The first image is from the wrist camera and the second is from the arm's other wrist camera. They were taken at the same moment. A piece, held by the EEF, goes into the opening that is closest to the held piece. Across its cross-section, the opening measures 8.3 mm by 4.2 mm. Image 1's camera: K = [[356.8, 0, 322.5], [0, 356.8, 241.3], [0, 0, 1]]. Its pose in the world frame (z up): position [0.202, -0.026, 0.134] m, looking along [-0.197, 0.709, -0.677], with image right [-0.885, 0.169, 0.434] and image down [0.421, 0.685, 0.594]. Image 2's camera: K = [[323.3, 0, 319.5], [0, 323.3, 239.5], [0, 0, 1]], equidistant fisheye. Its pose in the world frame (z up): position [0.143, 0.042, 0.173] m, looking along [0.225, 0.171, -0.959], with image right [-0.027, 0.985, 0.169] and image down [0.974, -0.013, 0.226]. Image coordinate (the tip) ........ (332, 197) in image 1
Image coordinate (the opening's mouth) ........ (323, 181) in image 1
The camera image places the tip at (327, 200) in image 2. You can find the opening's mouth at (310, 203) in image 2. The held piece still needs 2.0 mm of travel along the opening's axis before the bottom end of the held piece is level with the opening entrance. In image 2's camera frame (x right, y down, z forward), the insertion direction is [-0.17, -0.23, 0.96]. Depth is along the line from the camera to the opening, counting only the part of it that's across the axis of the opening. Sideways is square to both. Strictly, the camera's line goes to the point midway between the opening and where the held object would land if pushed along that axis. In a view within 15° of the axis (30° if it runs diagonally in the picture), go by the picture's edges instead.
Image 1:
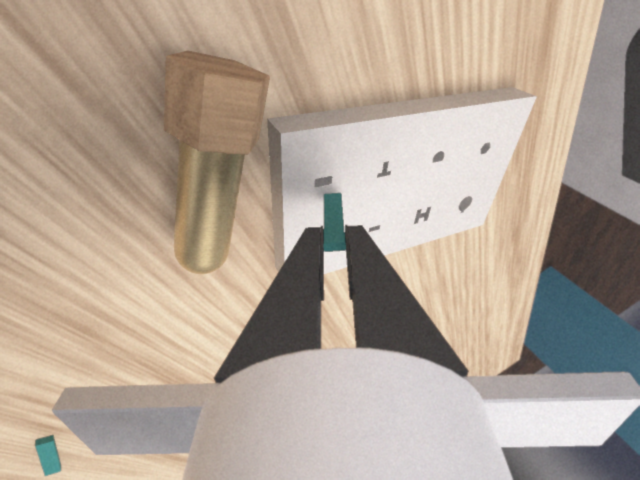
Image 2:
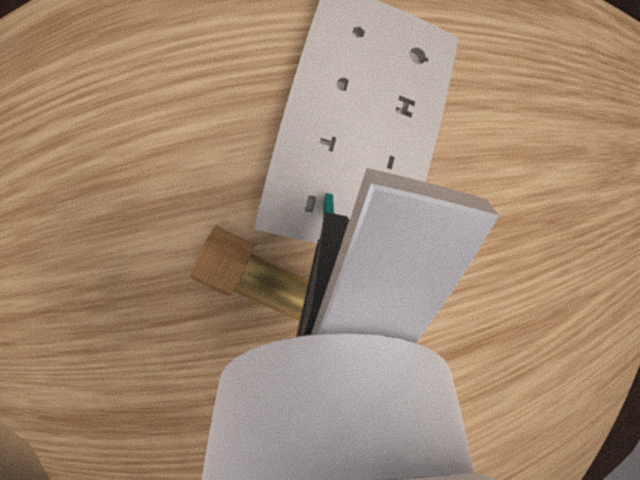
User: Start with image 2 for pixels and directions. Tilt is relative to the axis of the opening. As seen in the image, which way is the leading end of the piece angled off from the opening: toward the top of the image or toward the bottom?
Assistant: top

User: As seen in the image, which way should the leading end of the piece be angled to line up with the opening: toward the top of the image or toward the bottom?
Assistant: bottom

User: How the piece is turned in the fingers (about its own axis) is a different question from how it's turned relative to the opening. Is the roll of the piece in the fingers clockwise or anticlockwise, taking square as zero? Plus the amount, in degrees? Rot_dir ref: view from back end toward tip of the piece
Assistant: Anticlockwise, 2 deg

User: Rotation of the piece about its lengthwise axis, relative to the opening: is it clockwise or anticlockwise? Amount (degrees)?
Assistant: Anticlockwise, 7 deg

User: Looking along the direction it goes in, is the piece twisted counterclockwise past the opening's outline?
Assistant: Yes.

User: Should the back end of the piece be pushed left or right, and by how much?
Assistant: Right, 9°

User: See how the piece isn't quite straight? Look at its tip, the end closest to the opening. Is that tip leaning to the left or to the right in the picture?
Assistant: Right

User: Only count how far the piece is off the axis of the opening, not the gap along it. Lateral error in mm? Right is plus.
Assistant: 8.2 mm

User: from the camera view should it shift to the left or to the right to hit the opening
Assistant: to the left

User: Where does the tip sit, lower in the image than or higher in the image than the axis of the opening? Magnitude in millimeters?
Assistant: Higher, 1.9 mm

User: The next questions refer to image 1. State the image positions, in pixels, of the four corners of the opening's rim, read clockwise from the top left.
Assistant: (314, 179), (332, 175), (331, 184), (314, 187)

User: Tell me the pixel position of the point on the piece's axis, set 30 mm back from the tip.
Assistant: (334, 237)

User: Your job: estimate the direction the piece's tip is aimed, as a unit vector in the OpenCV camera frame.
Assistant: [0.00, -0.61, 0.79]

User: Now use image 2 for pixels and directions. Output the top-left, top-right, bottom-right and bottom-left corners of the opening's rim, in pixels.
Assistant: (308, 194), (317, 196), (312, 213), (304, 211)

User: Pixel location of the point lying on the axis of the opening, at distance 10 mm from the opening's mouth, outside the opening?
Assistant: (313, 206)

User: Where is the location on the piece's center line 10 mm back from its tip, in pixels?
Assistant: (328, 211)

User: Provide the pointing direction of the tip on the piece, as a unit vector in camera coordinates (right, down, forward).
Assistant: [0.00, -0.61, 0.79]

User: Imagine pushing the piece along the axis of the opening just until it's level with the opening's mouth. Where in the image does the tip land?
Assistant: (327, 199)

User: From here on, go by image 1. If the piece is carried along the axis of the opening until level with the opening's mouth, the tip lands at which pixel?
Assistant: (330, 194)

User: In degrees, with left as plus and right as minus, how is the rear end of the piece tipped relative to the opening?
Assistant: +19°

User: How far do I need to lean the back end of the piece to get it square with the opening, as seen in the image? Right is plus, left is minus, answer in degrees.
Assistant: 19°
